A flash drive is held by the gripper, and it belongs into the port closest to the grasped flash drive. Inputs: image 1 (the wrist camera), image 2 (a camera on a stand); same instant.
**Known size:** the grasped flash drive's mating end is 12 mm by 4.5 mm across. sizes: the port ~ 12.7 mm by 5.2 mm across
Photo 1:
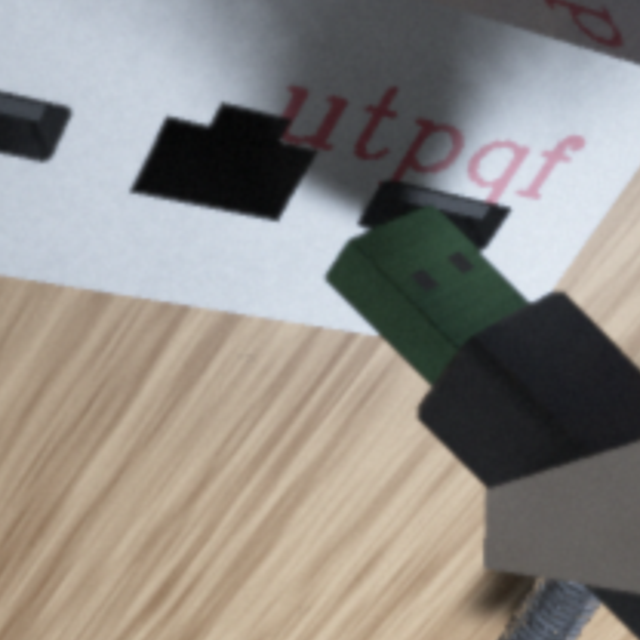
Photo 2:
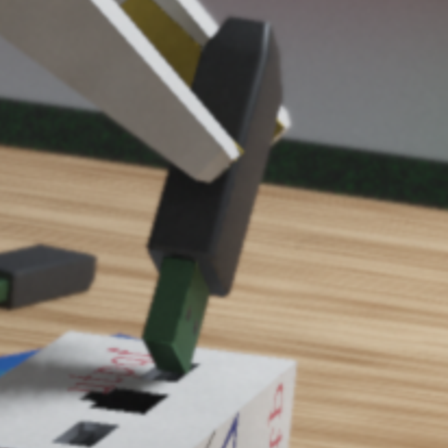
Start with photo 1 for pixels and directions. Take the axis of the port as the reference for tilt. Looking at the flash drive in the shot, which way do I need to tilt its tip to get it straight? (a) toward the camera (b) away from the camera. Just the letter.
b
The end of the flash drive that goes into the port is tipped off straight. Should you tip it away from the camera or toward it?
away
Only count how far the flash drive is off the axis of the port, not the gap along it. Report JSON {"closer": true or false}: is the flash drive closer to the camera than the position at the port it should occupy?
{"closer": true}
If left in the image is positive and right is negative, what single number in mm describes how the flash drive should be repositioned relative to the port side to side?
-5.0 mm
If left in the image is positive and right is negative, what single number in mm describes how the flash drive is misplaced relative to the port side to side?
+5.0 mm
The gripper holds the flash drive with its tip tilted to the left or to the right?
The tip is tilted to the left.
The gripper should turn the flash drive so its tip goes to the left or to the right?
So the tip goes to the right.
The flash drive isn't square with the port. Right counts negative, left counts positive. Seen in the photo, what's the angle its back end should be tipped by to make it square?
20°
